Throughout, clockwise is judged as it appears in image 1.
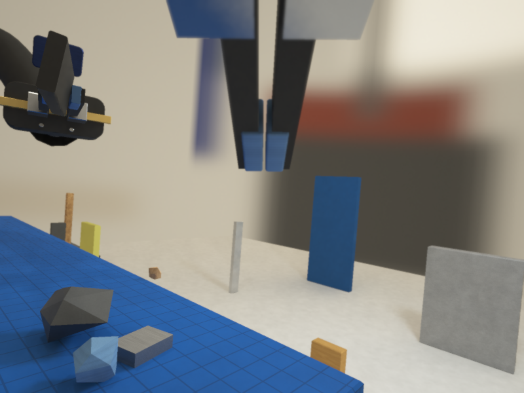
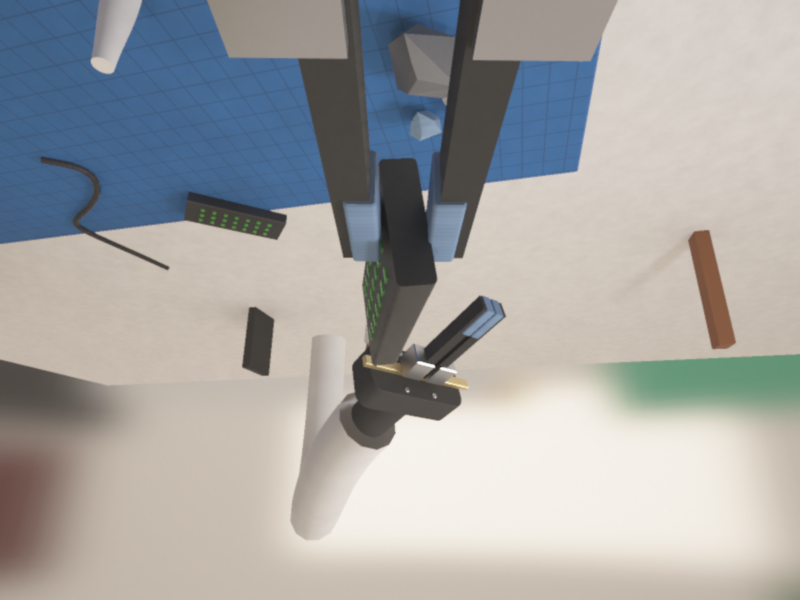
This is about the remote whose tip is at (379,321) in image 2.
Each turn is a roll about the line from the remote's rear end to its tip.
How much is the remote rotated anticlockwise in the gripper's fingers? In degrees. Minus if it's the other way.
-8
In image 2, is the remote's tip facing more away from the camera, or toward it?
away
